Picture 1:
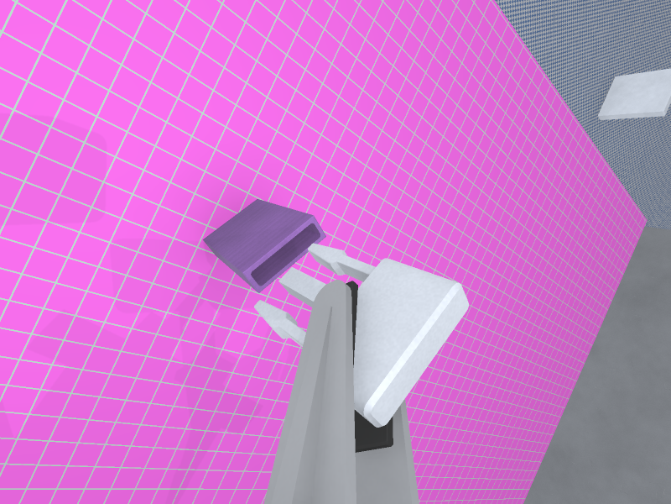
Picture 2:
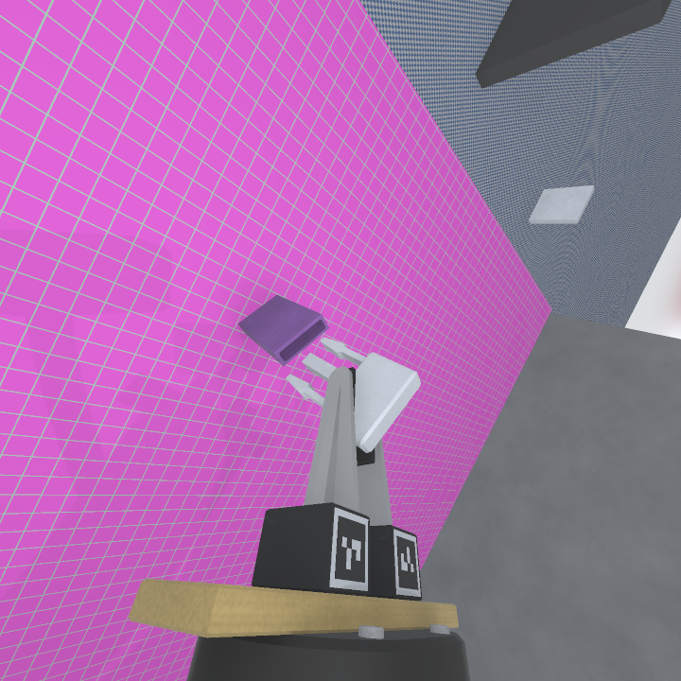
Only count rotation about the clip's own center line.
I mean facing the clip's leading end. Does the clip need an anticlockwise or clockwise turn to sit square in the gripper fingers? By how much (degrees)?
clockwise, 9°

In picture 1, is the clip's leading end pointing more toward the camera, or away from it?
away

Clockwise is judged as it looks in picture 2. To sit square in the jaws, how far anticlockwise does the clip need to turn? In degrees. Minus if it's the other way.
9

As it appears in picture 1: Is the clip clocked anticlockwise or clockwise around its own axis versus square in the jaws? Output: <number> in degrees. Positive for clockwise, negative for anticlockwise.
9

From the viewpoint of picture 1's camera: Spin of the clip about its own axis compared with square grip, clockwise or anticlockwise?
clockwise

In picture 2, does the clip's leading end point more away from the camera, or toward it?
away
